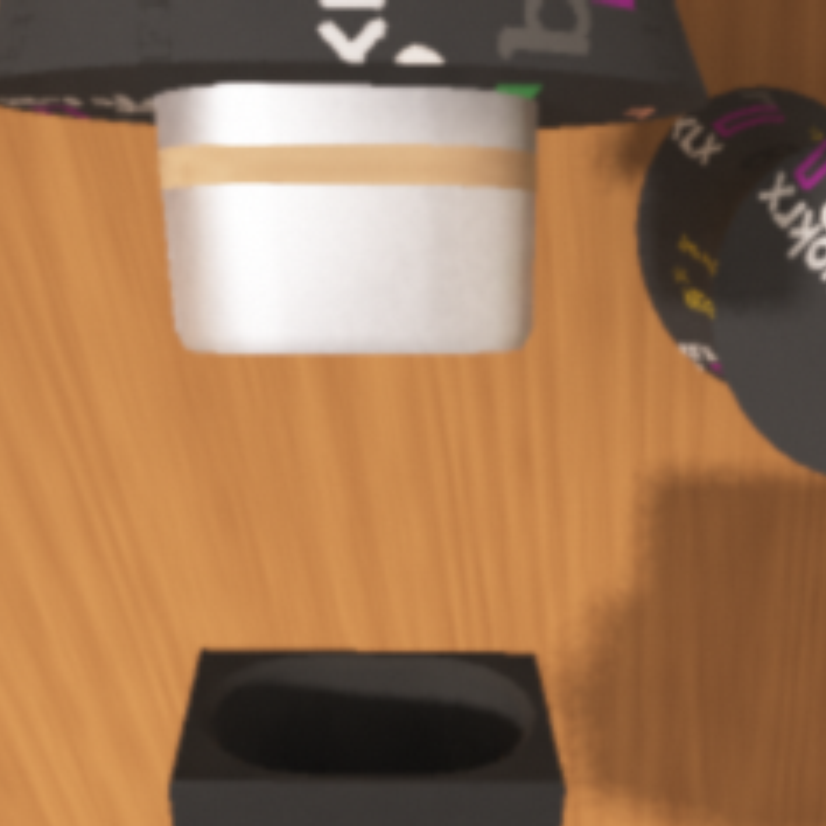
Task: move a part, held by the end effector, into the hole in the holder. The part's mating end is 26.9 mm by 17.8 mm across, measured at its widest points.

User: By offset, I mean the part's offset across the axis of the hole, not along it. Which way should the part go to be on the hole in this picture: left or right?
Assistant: right
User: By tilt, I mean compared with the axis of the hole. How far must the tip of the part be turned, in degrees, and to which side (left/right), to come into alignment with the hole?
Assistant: 2 degrees, left
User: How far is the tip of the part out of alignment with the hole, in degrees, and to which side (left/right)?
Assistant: 2 degrees, right
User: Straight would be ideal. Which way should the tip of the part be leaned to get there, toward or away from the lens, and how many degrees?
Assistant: Away from the lens, 12°
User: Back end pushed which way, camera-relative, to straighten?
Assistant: Toward the camera.
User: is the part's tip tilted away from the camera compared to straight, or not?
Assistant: no
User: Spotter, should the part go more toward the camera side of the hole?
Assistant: Yes
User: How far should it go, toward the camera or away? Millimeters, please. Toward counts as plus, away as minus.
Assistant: +5.3 mm
